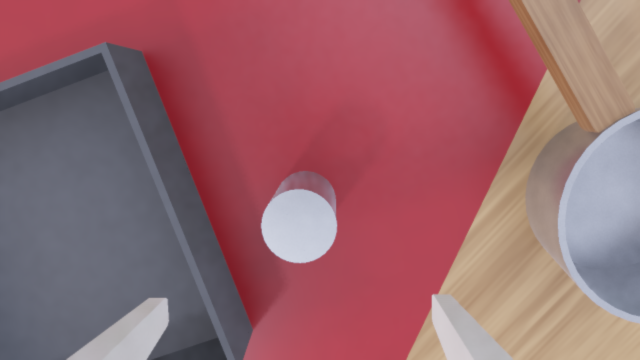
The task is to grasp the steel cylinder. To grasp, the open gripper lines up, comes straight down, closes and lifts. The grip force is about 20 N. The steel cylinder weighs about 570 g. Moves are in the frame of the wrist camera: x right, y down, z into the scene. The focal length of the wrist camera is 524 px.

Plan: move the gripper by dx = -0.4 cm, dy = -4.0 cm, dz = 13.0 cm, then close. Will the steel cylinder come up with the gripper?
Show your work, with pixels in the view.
Open fingertips: (230, 178) and (374, 175)
Their height above the table: 3.6 cm
Way in: clear.
The fingers overlap it by 3.0 cm from their tips.
They meet a corner or a slope.
That's too steep for friction to hold.
Answer: No.

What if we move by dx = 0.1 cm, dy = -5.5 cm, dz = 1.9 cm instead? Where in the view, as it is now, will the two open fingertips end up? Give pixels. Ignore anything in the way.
(185, 132) and (421, 127)

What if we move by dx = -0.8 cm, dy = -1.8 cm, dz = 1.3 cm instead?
(156, 243) and (400, 240)

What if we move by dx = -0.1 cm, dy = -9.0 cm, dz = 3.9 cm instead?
(195, 44) and (407, 39)

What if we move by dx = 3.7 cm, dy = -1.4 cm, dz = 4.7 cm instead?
(296, 244) and (501, 241)

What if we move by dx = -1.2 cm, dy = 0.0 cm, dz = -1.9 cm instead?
(103, 327) and (402, 324)

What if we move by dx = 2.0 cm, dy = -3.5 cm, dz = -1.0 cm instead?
(230, 192) and (513, 187)

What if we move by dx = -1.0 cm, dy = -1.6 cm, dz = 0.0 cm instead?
(134, 255) and (398, 251)

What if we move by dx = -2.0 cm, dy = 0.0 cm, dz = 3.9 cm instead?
(144, 283) and (354, 281)
